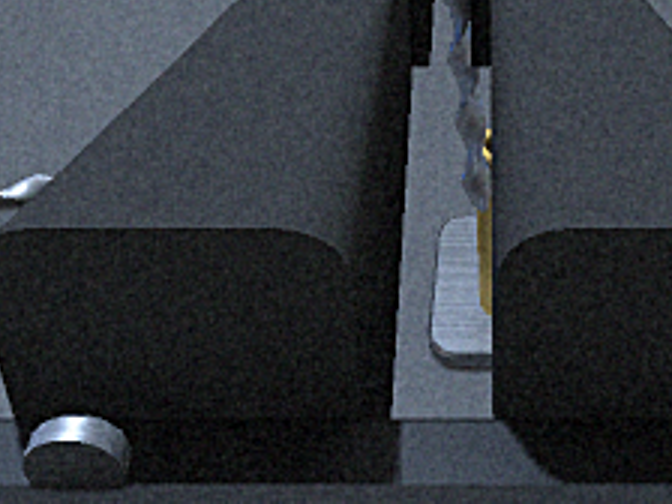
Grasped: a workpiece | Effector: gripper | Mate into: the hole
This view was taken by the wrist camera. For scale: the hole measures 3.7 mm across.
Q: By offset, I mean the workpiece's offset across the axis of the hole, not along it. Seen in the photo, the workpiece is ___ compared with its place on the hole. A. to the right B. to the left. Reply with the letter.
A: B
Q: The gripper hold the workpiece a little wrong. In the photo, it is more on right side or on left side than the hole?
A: Left side
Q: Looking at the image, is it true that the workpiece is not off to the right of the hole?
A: Yes
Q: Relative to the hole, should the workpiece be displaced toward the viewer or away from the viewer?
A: Away from the viewer
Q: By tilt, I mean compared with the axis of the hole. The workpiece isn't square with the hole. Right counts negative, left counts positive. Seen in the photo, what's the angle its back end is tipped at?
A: 3°
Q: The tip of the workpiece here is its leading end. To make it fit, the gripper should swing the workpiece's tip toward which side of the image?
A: Left
